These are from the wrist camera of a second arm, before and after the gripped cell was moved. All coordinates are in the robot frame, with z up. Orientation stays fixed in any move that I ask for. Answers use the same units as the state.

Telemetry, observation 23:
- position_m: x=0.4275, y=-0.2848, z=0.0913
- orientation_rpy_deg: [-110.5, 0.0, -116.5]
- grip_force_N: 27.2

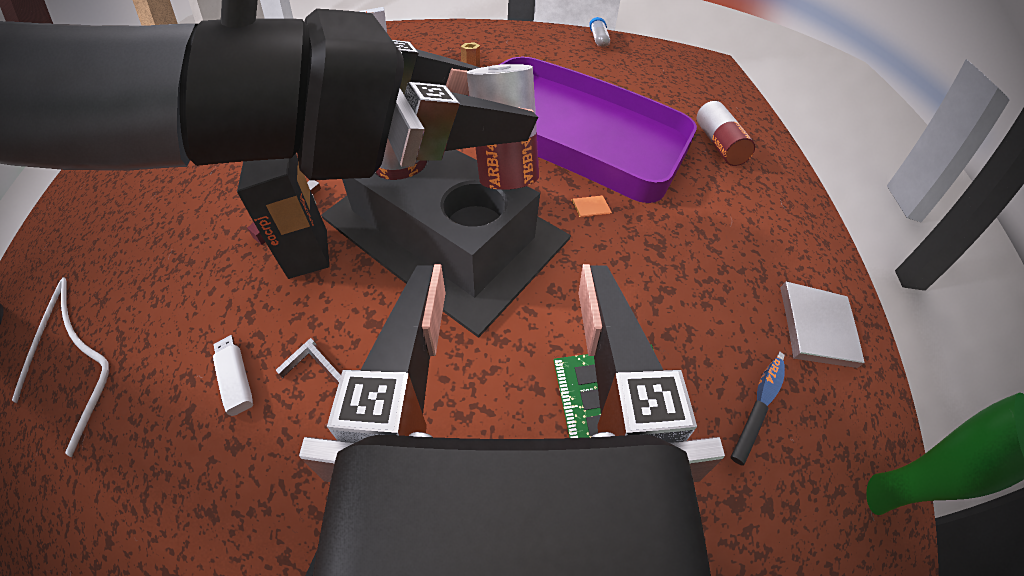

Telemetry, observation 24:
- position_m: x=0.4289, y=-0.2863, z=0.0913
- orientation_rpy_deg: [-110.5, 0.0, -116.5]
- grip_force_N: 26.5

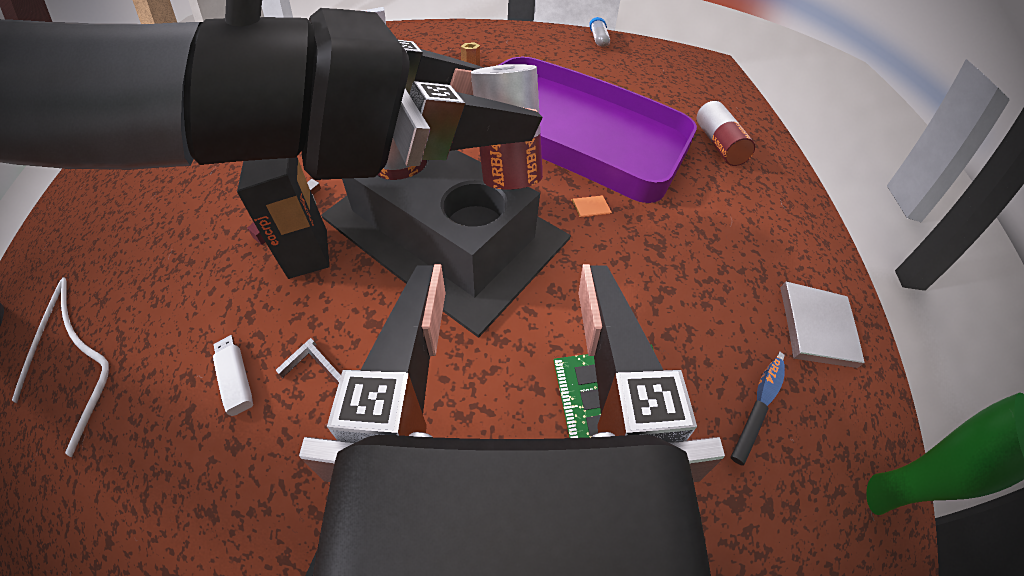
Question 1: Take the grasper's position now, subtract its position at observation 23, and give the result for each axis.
x=0.0014, y=-0.0015, z=0.0000

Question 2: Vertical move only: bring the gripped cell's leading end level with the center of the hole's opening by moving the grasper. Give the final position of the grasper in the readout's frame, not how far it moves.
x=0.4289, y=-0.2863, z=0.0814
